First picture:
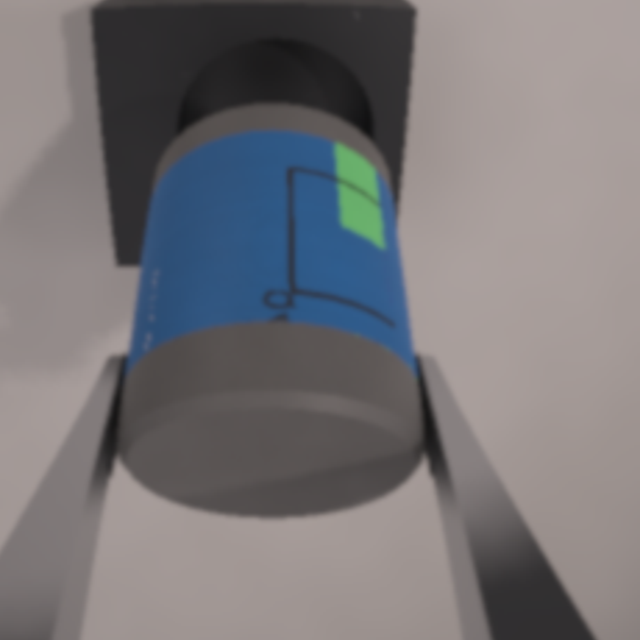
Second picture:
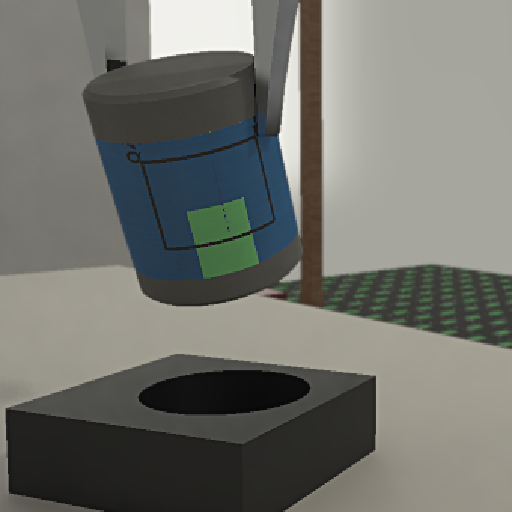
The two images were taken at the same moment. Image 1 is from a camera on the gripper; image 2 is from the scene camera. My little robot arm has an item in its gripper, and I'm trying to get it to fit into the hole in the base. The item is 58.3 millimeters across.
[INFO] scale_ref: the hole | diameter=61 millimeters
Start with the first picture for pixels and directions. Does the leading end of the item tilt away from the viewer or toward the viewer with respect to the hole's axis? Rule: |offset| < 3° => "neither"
toward
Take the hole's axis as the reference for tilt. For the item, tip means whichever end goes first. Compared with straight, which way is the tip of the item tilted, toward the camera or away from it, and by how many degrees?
Toward the camera, 20°
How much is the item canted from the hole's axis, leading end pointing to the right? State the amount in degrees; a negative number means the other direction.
0
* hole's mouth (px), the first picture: (275, 134)
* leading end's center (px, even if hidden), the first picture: (272, 191)
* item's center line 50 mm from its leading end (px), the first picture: (271, 365)
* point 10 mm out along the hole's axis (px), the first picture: (275, 145)
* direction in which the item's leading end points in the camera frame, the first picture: [0.00, -0.81, 0.58]
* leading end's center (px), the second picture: (223, 269)
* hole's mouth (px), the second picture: (226, 390)
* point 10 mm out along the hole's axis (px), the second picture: (225, 364)
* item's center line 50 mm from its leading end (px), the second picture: (190, 139)
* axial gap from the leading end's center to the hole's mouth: 44.7 mm
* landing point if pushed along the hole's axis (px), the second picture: (225, 389)
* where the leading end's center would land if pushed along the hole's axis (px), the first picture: (272, 131)
